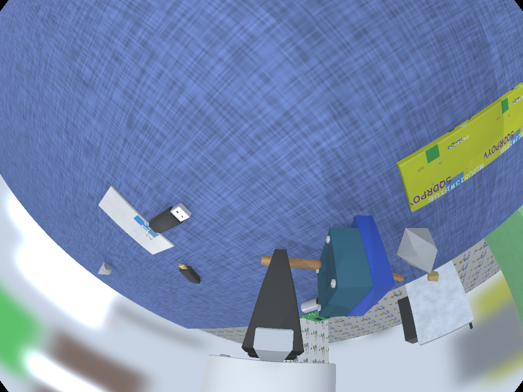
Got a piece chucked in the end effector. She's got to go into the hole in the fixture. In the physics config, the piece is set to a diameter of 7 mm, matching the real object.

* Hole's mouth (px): (323, 269)
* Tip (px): (321, 264)
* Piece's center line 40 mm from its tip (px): (265, 260)
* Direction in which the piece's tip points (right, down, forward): [0.99, 0.08, -0.13]
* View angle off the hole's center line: 78°
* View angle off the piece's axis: 79°
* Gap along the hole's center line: 1.4 mm
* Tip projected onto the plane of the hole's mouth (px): (323, 264)
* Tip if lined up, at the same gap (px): (321, 269)

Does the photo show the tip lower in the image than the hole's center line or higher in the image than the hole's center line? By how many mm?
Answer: Higher, 3.1 mm

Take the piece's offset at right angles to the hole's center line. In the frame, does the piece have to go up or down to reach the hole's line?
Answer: It has to go down in the frame.

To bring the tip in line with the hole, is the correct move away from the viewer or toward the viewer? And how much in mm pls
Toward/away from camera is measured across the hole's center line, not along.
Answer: Can't tell exactly from this view: probably between 5.0 mm toward and 9.0 mm away. I'd look again from closer, or from another side.
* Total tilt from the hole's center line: 2°
